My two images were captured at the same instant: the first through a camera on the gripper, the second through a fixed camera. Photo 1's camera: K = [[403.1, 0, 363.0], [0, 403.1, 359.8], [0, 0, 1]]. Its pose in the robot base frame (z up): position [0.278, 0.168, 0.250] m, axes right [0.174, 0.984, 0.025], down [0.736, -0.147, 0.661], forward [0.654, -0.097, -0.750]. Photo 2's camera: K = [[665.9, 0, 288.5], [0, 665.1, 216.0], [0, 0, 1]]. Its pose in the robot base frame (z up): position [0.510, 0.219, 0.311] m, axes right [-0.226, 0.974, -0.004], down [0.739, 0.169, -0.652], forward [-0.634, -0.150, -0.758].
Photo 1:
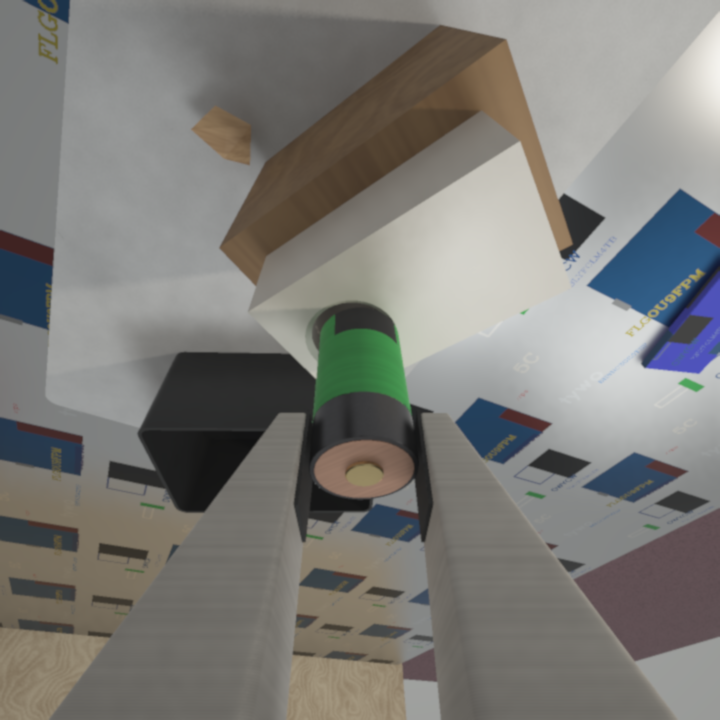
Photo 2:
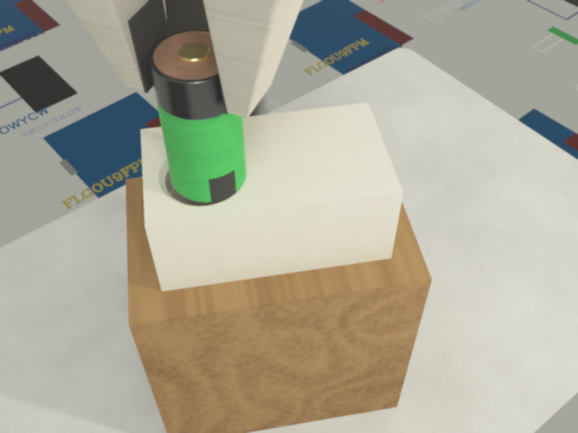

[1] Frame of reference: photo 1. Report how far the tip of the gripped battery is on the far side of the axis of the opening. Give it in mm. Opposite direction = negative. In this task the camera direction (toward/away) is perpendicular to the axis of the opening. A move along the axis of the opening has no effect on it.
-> 0
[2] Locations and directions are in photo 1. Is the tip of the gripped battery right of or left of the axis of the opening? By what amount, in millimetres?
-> right, 3 mm
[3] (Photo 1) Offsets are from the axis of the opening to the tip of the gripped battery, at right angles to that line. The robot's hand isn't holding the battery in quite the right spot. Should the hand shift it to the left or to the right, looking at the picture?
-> It should shift it to the left.
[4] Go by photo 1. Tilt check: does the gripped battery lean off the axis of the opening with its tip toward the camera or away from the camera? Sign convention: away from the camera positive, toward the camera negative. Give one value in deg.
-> 0
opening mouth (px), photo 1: (351, 339)
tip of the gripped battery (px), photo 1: (359, 339)
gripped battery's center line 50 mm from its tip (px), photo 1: (364, 471)
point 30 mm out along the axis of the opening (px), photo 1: (352, 407)
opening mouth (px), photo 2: (202, 173)
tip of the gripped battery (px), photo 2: (208, 175)
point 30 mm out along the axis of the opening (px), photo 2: (192, 106)
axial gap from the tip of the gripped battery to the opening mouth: 0 mm
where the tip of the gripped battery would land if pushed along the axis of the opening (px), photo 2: (209, 175)
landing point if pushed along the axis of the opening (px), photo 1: (359, 339)
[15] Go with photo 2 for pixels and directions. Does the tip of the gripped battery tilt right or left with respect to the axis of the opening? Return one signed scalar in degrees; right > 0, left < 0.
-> 0
